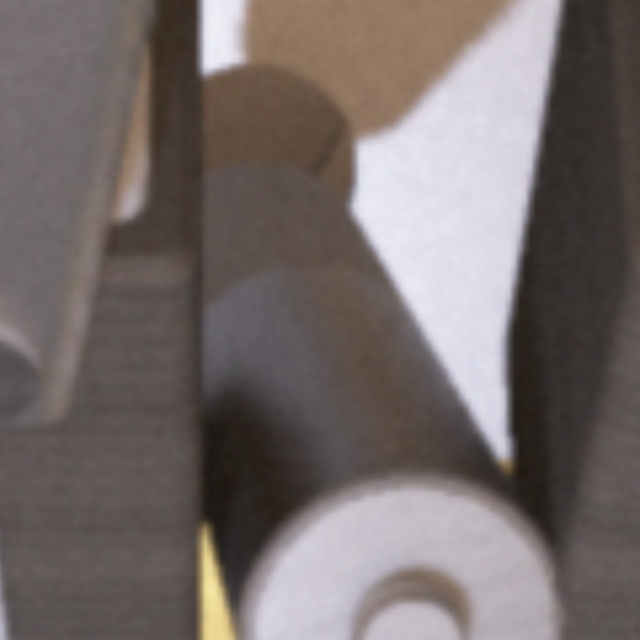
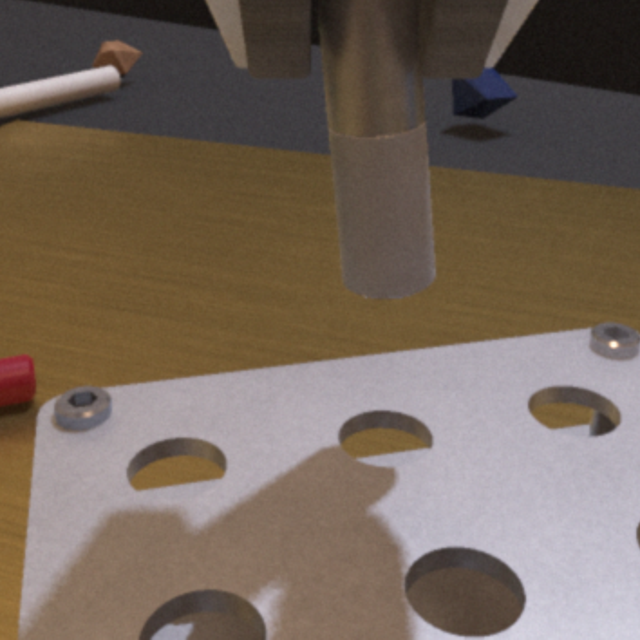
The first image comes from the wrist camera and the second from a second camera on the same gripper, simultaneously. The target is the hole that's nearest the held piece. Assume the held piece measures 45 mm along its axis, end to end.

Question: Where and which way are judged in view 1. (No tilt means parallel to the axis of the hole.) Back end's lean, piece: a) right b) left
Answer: a
